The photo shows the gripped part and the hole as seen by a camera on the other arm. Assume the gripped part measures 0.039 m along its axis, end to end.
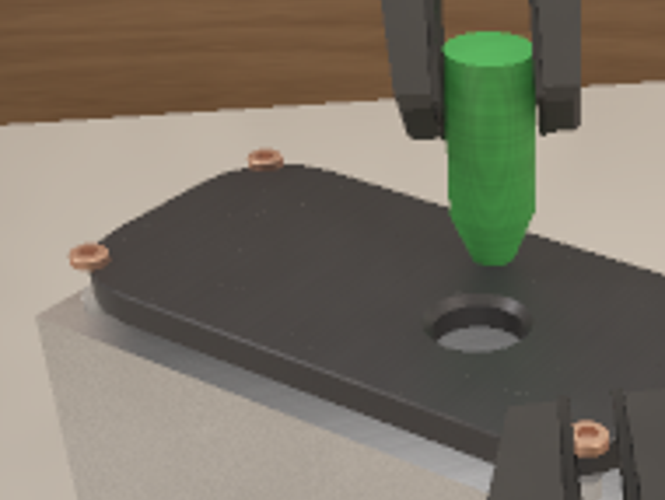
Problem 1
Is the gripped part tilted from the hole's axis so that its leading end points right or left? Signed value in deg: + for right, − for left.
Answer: 0.0
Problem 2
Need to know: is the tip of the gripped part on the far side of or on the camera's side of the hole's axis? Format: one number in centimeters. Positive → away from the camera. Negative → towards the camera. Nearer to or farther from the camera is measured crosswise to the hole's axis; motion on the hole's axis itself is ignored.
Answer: 2.1
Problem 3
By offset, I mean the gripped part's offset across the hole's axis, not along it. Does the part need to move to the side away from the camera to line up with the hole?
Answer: No
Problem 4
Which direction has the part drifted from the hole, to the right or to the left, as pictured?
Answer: It has drifted to the right.
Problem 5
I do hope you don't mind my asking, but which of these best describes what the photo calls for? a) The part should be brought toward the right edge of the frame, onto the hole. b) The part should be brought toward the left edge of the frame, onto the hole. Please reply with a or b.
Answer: b
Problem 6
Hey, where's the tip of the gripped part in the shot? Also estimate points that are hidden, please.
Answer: (492, 255)
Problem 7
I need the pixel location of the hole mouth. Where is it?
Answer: (477, 321)
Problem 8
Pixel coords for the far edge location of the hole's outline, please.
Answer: (477, 298)
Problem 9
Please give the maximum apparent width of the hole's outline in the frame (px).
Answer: 93 px
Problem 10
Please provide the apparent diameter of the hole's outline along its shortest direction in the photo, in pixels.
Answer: 48 px
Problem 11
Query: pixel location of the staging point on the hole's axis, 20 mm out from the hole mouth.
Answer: (475, 216)
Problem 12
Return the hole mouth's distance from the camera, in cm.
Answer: 25.9 cm
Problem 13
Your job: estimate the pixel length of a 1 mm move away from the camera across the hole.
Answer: 3.1
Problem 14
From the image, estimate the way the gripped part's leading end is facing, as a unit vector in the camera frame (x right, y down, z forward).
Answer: [-0.04, 0.80, 0.59]
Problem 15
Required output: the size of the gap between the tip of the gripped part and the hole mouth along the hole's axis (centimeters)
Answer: 0.1 cm
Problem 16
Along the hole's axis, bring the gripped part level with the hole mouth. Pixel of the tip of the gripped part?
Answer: (492, 260)
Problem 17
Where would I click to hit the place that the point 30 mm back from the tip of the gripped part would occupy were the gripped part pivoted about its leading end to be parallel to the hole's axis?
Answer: (490, 100)
